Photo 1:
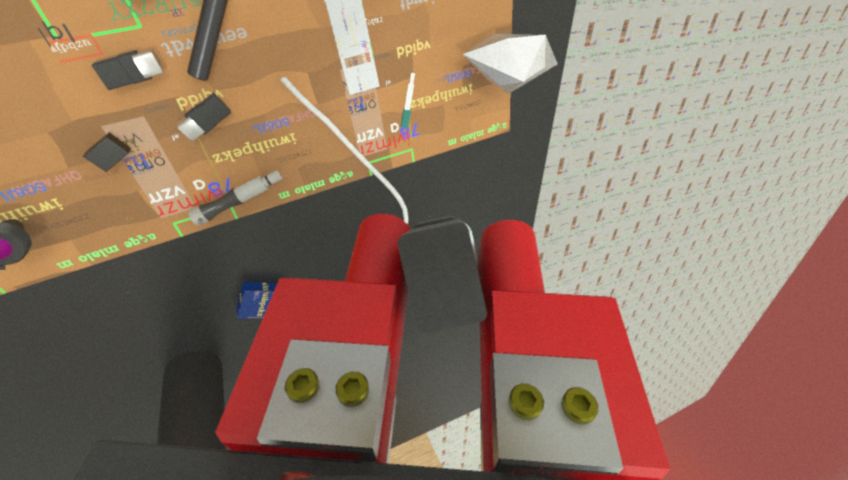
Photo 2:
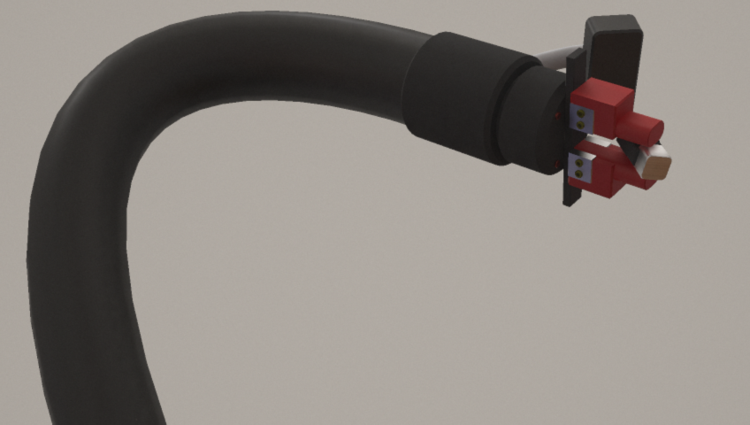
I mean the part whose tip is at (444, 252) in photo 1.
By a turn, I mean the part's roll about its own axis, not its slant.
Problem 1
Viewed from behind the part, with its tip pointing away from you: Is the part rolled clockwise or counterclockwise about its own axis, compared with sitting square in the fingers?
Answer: counterclockwise

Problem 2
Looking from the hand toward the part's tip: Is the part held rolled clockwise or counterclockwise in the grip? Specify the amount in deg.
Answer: counterclockwise, 15 degrees
